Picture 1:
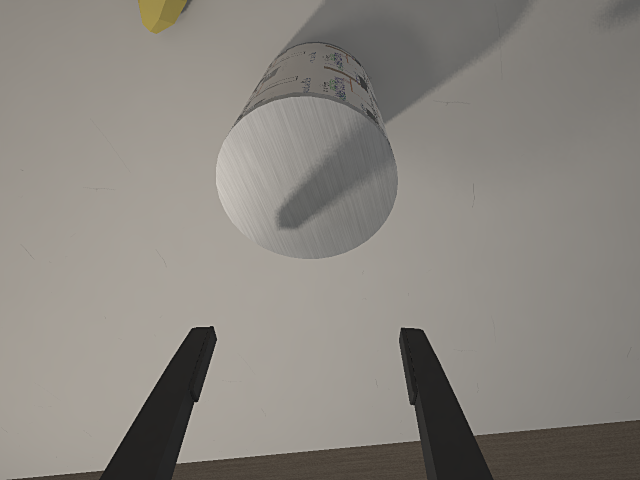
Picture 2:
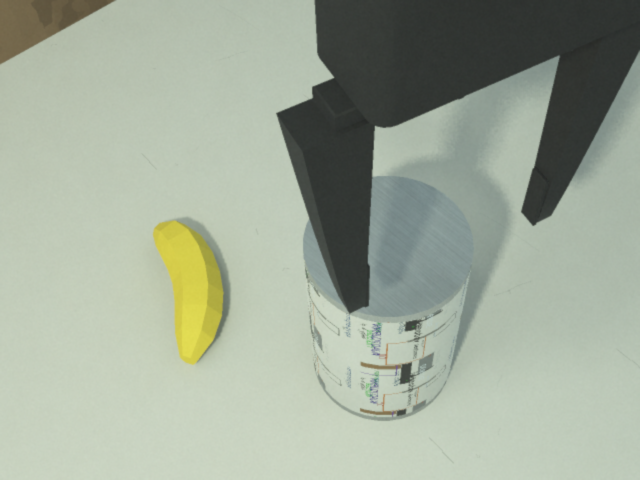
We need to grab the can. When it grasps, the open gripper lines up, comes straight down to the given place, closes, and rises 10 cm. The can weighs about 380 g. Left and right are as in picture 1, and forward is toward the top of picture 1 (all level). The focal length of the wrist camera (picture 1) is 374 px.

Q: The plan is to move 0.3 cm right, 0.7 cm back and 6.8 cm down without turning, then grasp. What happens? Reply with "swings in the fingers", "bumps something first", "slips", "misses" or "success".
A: misses
